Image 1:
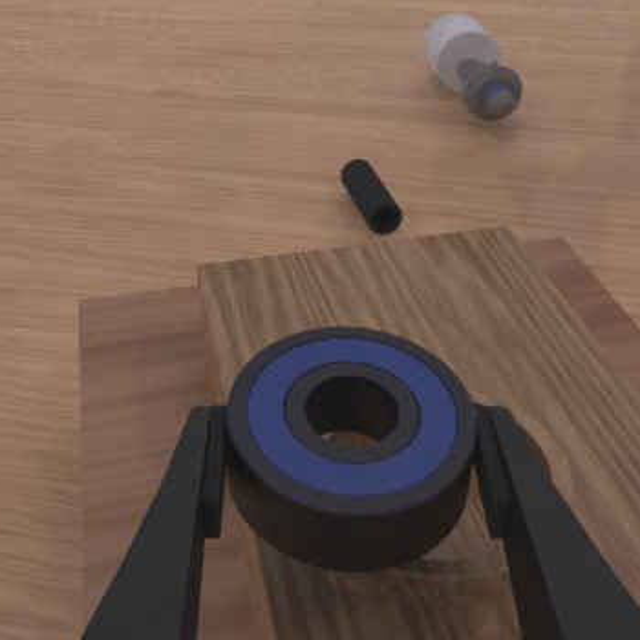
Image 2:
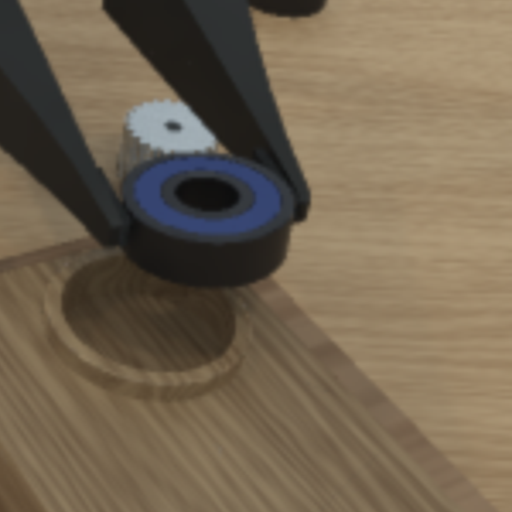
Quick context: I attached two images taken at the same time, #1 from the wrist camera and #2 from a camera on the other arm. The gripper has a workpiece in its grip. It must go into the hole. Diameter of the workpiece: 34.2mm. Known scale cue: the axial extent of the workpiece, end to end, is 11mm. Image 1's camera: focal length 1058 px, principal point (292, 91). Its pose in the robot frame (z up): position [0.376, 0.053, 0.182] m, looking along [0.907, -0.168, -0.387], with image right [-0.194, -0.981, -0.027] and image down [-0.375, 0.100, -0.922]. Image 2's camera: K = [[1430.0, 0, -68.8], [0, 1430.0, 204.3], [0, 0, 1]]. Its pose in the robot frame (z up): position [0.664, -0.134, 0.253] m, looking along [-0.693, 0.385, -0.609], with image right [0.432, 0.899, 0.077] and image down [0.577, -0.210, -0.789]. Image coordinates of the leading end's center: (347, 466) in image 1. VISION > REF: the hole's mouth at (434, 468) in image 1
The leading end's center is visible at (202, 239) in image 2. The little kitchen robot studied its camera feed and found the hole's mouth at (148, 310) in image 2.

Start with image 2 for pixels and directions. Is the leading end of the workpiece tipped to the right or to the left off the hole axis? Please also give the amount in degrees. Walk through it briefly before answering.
Leading end at (202, 239)
10 mm back along its center line: (206, 197)
If it were straight, that would be at (211, 200)
The difference has a component of 5.5 px to the left
At about 5.1 px/mm, that's 5.5 / 5.1 = 1.1 mm
Its tail end leans asin(1.1 / 10) = 6° that way, so its leading end points to the right
So: right, 6 degrees
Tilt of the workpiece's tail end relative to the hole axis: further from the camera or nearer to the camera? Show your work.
If it were straight, the workpiece would be seen about 53° from end-on
It's seen about 57° from end-on
Its tail end leans 57 - 53 = 4° further from the camera, so its leading end points nearer to the camera
So: further
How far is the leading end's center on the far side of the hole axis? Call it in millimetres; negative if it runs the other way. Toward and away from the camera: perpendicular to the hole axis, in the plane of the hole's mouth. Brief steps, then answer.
Image 2: leading end at (202, 239), hole at (148, 310)
Image 1: leading end at (347, 466), hole at (434, 468)
Let g be the gap along the axis, d the offset away from image 2's camera, and s the offset to the right in image 2
s ≈ 7.1 mm
In image 2 it looks 16.6 mm out along the axis: 0.76 g + 0.65 d - 0.01 s = 16.6
In image 1 it looks -0.6 mm out along the axis: 0.74 g - 0.62 d + 0.25 s = -0.6
Solving: g = 9.2 mm, d = 14.9 mm
So: 14.9
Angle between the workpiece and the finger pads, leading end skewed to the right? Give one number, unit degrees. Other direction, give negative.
2
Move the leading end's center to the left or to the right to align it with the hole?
left
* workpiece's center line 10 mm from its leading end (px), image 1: (351, 414)
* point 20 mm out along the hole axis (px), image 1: (437, 361)
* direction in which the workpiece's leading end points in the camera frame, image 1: [-0.03, 0.87, 0.48]
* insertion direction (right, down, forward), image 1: [0.03, 0.92, 0.39]
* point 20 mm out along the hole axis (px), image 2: (166, 232)
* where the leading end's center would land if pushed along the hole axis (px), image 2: (193, 273)
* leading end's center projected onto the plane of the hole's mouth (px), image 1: (347, 516)
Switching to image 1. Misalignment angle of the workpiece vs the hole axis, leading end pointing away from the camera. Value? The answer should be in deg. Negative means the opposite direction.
6
